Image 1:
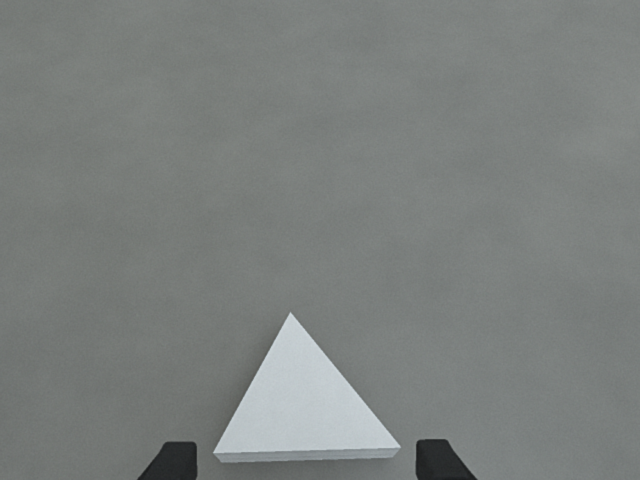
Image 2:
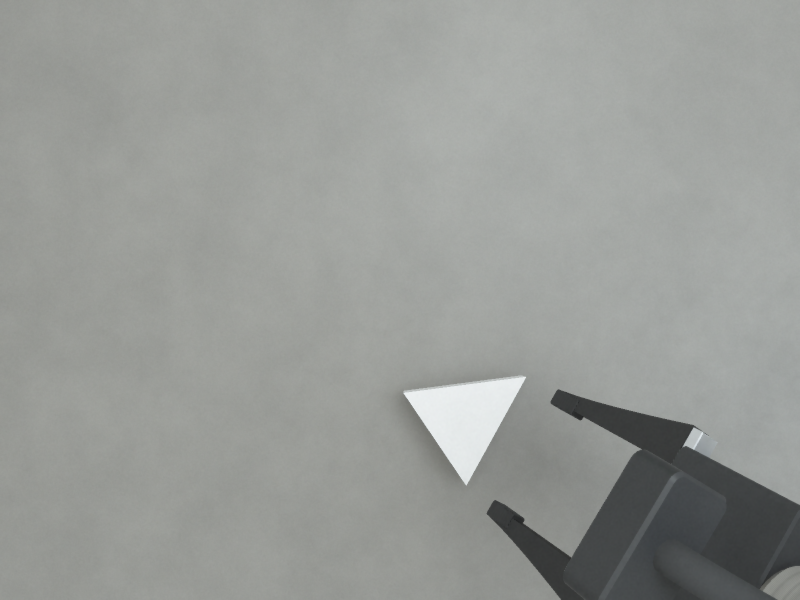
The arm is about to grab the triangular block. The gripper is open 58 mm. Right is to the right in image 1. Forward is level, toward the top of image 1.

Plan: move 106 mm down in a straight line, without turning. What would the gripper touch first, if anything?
The table
